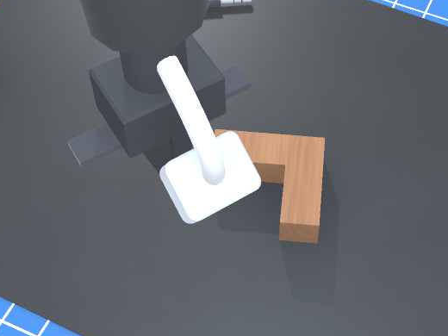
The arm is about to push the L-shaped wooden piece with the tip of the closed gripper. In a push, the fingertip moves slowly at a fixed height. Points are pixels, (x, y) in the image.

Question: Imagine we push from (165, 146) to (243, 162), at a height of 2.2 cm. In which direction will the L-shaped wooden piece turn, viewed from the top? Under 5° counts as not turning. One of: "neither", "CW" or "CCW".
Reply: neither
